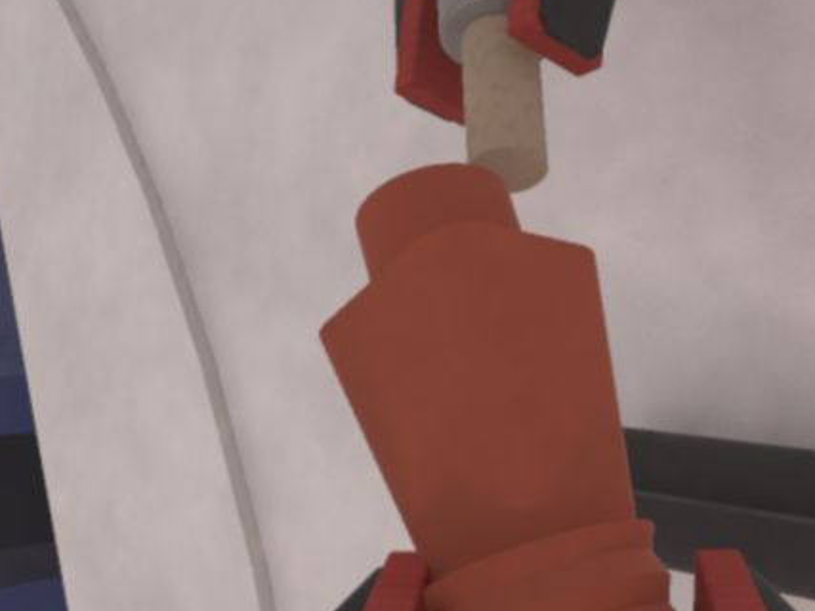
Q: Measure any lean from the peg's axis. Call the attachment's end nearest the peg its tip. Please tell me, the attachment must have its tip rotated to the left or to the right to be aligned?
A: To the right.
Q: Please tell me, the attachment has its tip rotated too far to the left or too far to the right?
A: Too far to the left.
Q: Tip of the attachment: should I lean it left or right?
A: Right.
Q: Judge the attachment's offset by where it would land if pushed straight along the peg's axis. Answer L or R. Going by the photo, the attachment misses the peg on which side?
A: L
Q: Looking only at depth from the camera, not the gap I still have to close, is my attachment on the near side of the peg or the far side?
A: It's on the near side.
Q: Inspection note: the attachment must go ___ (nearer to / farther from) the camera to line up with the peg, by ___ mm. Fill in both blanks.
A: Farther from, 6.1 mm
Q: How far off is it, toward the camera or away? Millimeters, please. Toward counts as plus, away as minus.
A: +6.1 mm
